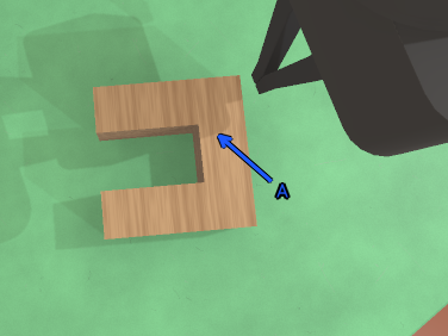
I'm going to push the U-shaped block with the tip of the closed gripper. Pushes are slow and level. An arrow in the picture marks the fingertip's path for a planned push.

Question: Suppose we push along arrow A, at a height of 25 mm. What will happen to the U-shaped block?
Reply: It slides, and turns counterclockwise by about 15° (seen from above).
